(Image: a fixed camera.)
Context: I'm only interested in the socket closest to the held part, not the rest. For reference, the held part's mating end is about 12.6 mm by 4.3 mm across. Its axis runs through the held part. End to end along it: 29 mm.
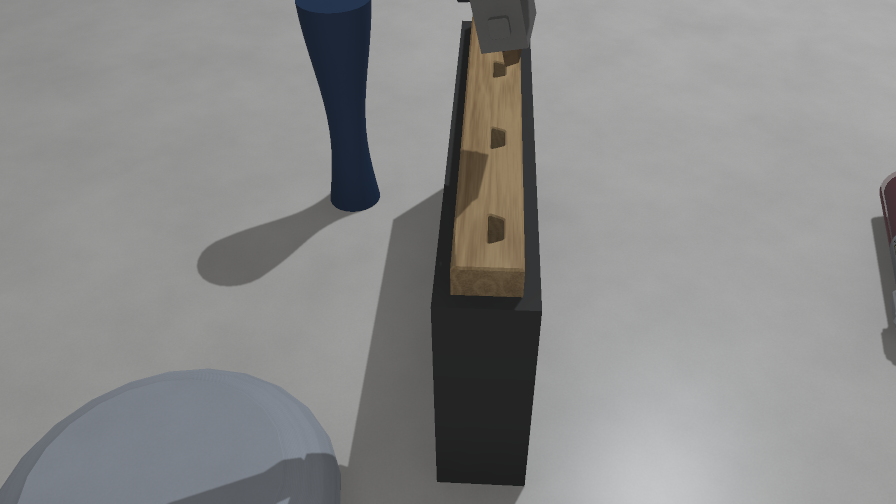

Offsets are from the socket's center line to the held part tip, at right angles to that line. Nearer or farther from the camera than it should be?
farther
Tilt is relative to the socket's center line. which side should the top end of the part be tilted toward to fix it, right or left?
right
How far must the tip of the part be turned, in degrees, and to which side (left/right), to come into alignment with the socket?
12 degrees, left
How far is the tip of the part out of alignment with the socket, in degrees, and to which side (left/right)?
12 degrees, right
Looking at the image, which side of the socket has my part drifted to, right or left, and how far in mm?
Right, 4.1 mm
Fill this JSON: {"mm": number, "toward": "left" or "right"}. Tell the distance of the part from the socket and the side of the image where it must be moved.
{"mm": 4.1, "toward": "left"}
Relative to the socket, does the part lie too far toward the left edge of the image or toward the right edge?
It lies too far toward the right edge.
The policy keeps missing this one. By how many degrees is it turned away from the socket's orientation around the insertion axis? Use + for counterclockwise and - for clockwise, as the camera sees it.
-7°
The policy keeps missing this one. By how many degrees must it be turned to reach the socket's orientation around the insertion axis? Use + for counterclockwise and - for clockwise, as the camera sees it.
7°
